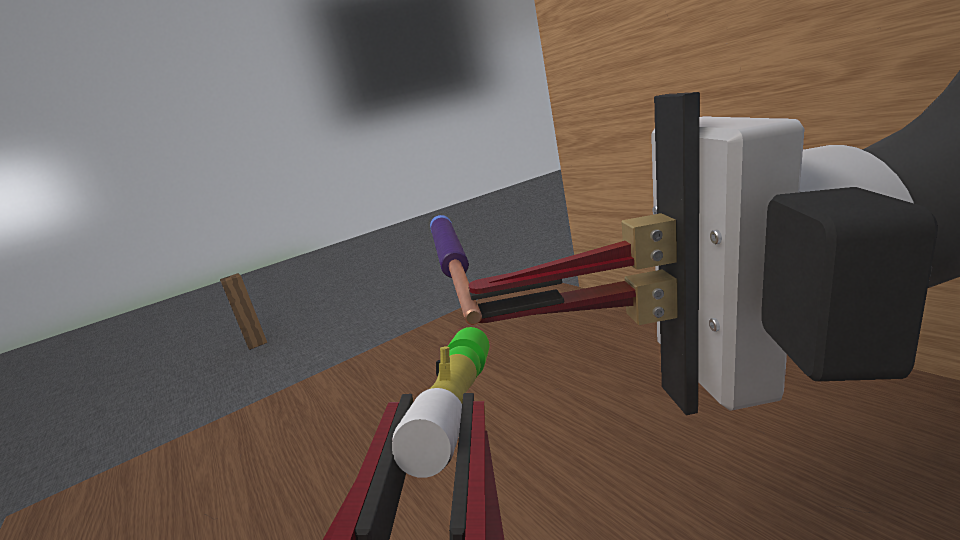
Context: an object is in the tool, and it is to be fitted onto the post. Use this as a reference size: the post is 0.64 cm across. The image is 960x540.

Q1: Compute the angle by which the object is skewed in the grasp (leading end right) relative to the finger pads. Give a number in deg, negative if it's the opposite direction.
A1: 3

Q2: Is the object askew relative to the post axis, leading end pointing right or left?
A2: Right

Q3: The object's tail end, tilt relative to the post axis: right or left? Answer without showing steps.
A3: Left

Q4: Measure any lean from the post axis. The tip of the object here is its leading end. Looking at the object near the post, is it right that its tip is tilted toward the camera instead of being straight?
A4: No

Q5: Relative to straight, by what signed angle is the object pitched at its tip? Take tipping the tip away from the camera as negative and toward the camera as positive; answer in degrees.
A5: -20°

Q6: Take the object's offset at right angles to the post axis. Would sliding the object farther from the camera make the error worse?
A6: Yes

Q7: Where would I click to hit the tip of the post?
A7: (473, 317)

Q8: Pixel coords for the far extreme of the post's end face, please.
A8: (475, 323)

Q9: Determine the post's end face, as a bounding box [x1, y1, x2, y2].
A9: [466, 311, 480, 324]

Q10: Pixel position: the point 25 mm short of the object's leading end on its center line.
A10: (462, 363)

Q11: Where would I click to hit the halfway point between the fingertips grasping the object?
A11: (439, 414)

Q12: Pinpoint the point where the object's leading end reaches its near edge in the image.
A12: (466, 327)

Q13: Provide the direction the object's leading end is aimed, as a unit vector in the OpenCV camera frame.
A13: [0.08, -0.05, 1.00]

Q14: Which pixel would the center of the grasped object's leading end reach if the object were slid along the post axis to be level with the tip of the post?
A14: (465, 325)

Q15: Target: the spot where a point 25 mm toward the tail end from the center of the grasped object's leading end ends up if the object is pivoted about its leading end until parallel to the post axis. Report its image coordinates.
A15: (483, 386)
